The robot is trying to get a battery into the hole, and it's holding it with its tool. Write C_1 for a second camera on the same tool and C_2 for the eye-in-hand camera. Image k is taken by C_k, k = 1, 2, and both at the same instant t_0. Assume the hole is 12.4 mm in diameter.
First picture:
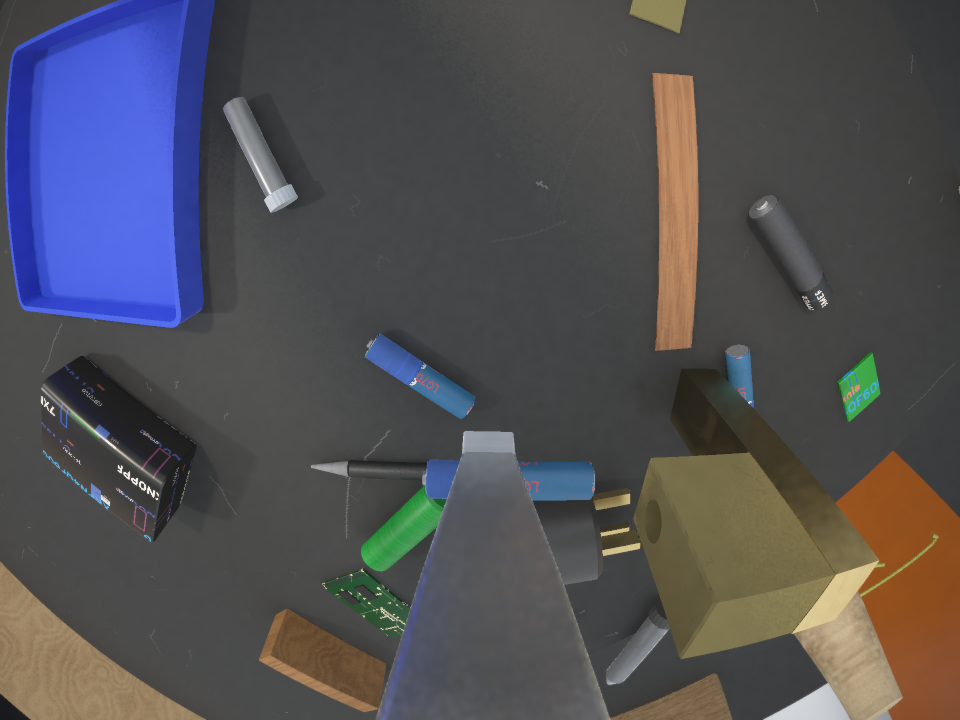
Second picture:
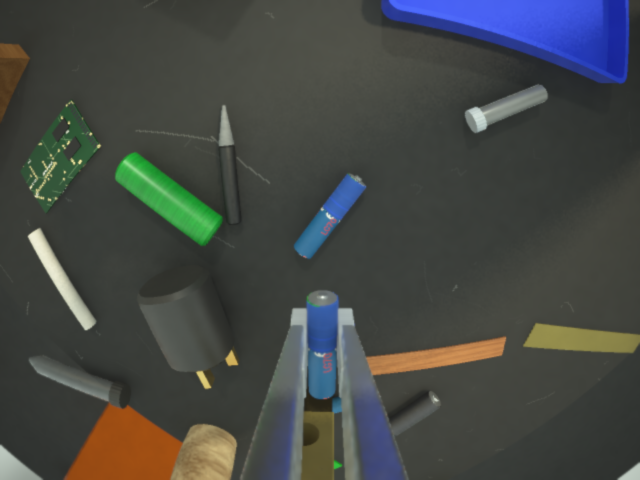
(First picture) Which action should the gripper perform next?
Move the battery 12 mm down in the image and 3 mm toward the camera. Then guide it straight in.
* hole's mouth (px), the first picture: (652, 521)
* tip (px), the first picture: (590, 480)
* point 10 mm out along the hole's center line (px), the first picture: (618, 523)
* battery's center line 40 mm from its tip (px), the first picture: (442, 479)
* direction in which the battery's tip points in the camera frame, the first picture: [1.00, 0.02, 0.00]
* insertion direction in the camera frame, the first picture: [1.00, 0.02, 0.00]
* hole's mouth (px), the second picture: (304, 433)
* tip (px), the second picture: (322, 390)
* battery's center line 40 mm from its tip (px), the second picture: (322, 307)
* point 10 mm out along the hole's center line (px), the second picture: (303, 419)
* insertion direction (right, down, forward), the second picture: [0.00, 0.93, 0.37]
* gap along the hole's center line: 17 mm
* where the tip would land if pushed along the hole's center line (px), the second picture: (321, 415)
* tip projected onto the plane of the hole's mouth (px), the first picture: (648, 478)

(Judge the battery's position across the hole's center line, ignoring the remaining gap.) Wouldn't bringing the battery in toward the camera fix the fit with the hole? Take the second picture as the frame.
Yes
